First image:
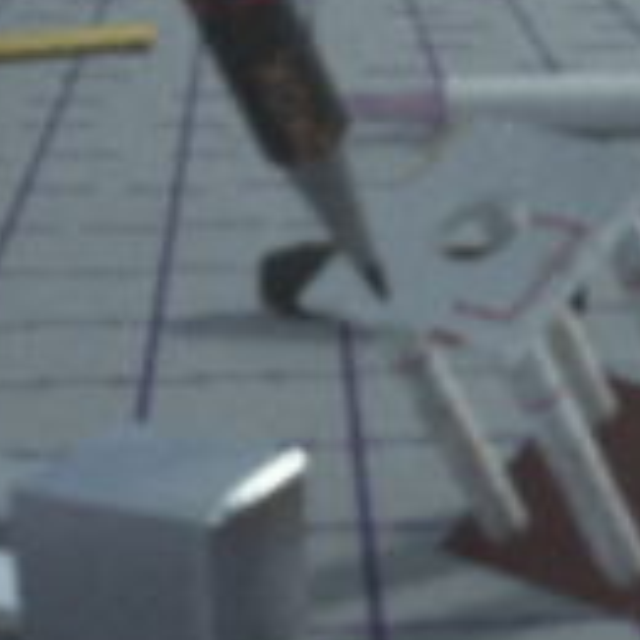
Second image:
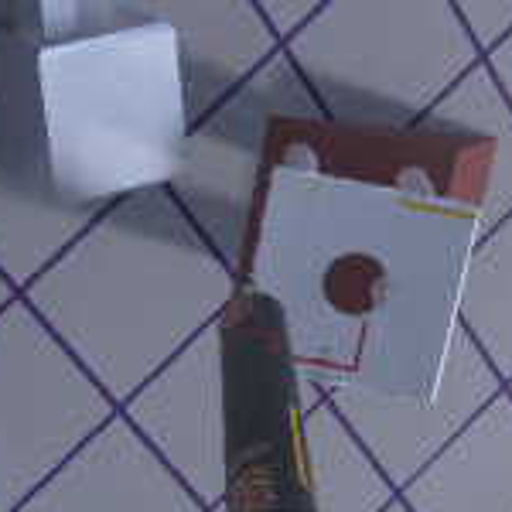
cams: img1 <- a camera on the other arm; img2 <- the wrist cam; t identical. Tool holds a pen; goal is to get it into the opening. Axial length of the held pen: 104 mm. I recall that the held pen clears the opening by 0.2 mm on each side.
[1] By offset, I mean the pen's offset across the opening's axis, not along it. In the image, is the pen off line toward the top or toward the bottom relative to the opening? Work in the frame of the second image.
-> Toward the top

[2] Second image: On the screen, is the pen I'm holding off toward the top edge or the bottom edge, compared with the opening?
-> top

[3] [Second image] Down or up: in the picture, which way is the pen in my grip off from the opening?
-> up

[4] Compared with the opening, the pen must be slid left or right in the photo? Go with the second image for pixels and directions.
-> Right

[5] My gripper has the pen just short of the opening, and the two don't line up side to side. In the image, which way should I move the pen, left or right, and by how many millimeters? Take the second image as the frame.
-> Right, 15.0 mm

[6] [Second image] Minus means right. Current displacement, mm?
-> 15.0 mm

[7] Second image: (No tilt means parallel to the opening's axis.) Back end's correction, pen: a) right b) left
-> b
